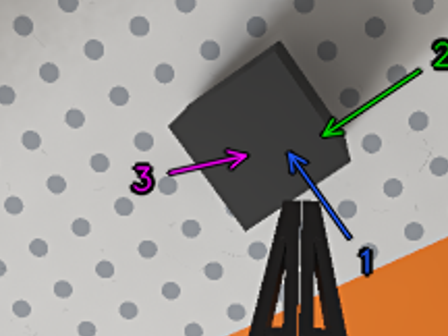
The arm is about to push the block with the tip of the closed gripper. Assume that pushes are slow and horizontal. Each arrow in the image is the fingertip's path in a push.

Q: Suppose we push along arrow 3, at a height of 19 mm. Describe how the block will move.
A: It slides, and turns counterclockwise by about 15° (seen from above).
